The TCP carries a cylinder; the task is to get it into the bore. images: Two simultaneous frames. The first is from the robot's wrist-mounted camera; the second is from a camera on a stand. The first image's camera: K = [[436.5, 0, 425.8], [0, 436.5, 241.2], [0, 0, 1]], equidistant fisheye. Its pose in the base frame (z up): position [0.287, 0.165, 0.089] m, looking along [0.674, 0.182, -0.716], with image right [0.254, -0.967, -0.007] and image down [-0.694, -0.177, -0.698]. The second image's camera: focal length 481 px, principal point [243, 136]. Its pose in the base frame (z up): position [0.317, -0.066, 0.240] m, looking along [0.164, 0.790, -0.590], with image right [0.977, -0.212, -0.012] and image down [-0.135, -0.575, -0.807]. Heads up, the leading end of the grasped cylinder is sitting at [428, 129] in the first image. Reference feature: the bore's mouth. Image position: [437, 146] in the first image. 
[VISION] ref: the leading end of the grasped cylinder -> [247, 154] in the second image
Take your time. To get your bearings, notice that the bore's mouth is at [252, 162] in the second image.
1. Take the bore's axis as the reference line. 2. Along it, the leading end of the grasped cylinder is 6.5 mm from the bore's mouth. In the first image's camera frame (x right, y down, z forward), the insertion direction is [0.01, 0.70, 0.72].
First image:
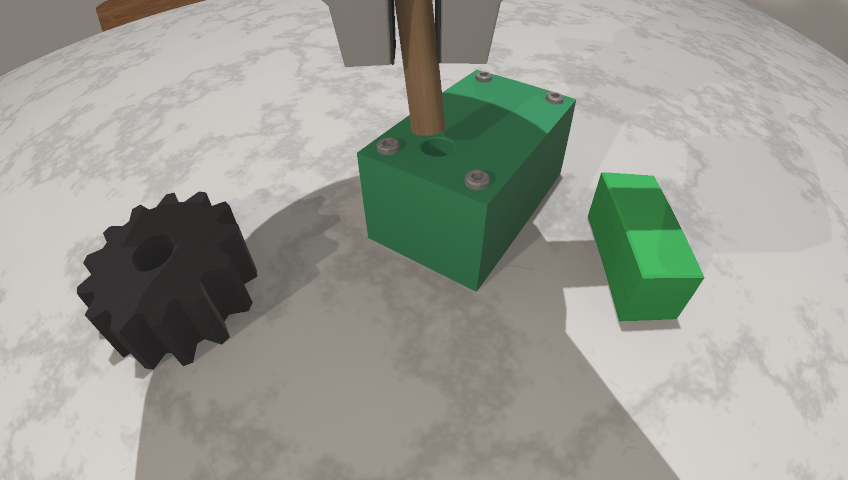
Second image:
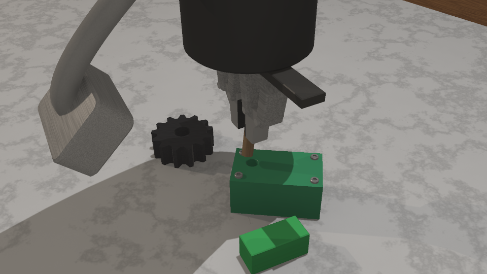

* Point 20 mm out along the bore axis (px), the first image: [438, 71]
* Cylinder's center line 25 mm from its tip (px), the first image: [416, 23]
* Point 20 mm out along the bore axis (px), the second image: [252, 139]
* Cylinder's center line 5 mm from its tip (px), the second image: [248, 148]
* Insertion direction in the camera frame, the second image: [0.01, 0.81, 0.59]
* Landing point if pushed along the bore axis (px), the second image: [247, 161]
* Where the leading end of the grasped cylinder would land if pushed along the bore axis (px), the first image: [428, 152]

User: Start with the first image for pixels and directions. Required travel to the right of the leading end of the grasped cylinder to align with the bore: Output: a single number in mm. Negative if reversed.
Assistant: 2

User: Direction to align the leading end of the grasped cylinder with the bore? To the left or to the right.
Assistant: Right

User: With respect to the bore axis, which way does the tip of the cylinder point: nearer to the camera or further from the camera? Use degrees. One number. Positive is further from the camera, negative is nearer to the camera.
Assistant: -9.8

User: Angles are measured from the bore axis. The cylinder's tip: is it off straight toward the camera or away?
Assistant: Toward, by 9.8°.

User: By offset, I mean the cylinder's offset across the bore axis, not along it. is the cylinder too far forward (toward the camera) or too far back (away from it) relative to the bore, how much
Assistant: too far forward, 3 mm

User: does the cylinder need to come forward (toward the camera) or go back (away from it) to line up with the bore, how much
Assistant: back, 3 mm

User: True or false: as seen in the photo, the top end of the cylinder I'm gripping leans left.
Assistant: True

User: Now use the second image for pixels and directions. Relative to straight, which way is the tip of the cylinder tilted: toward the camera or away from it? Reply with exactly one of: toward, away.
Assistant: toward

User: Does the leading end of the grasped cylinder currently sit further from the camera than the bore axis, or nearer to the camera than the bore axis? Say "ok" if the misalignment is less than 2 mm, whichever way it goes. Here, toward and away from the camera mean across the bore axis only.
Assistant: ok

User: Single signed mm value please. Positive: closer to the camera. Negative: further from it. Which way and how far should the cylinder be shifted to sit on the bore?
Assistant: 1
